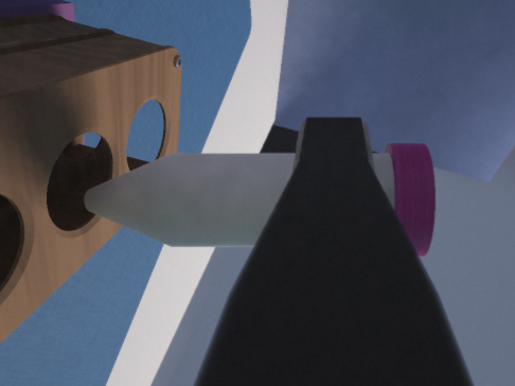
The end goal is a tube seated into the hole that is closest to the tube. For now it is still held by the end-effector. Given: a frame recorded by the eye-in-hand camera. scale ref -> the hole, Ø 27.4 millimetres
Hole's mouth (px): [87, 182]
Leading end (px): [91, 200]
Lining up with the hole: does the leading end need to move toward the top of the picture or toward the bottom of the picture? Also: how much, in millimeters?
4.2 mm up
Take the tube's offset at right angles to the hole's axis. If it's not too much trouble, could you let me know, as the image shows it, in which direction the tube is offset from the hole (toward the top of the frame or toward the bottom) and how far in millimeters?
Toward the bottom of the frame, 4.2 mm
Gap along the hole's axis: 1.9 mm
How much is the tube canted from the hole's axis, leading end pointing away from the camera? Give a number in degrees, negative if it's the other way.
4.1
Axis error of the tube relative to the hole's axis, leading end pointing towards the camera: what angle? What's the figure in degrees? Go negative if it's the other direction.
-4.1
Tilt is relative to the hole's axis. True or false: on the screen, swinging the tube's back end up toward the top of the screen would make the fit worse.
True
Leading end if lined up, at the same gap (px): [94, 184]
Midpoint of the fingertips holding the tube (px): [333, 189]
